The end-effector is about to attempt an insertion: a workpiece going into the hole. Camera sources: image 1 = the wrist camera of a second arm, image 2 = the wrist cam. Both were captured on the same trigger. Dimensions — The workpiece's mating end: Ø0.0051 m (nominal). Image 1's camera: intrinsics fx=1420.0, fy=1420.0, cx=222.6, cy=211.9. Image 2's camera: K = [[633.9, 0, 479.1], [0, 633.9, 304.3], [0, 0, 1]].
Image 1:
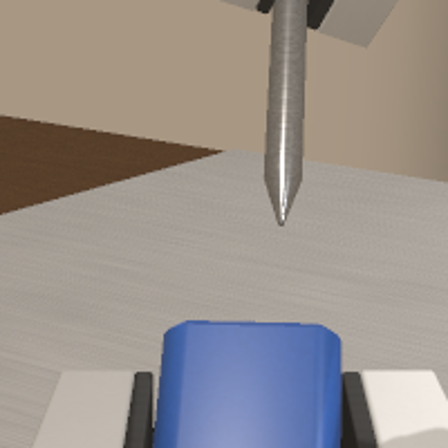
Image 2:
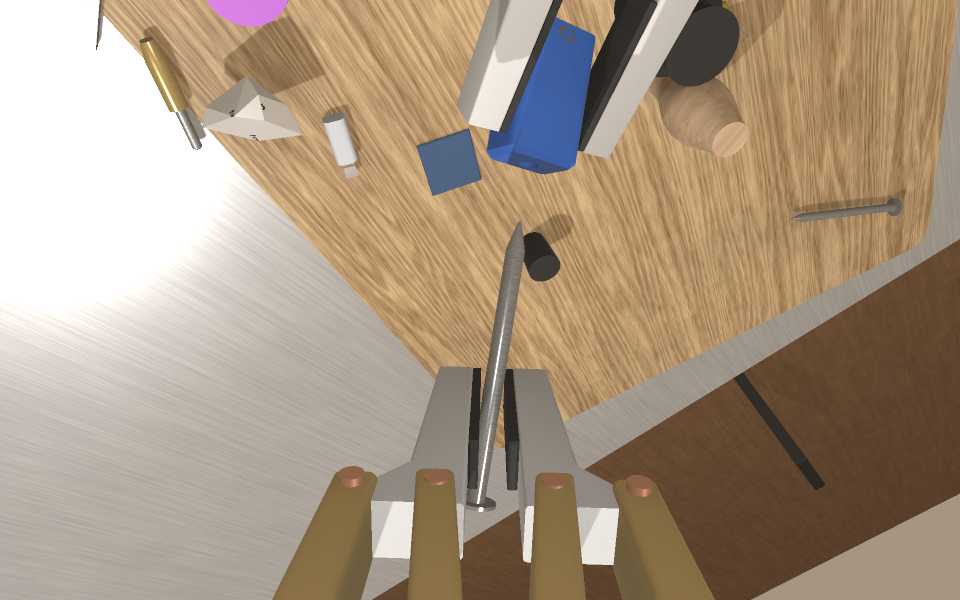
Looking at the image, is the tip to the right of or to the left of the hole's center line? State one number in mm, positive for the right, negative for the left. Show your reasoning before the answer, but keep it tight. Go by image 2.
Tip at [520, 221], hole at [528, 164]
Gap along the axis ≈ 16.7 mm
Pushed straight in, it lands at [530, 159]
Its miss has a component of 0.6 px to the right
Scale that way ≈ 3.71 px/mm
Offset = 0.6 / 3.71 = 0.2 mm
Answer: 0.2
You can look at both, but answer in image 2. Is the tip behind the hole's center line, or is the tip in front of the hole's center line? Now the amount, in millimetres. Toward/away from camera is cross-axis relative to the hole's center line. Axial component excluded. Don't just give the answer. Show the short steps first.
Image 2: tip at [520, 221], hole at [528, 164]
Image 1: tip at [281, 224], hole at [251, 356]
Let g be the gap along the axis, d the offset away from image 2's camera, and s the offset to the right in image 2
s ≈ 0.2 mm
In image 2 it looks 14.8 mm out along the axis: 0.97 g + 0.23 d = 14.8
In image 1 it looks 17.2 mm out along the axis: 0.85 g - 0.46 d + 0.26 s = 17.2
Solving: g = 16.8 mm, d = -6.3 mm
Answer: 6.3 mm in front
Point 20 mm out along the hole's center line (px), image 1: [257, 229]
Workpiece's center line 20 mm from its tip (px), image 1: [285, 108]
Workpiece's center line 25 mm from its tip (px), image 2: [505, 314]
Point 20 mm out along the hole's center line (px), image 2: [516, 236]
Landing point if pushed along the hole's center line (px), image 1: [276, 333]
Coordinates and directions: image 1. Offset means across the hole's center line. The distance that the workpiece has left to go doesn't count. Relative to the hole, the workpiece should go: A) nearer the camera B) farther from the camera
B
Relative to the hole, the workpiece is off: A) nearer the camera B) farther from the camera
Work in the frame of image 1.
A
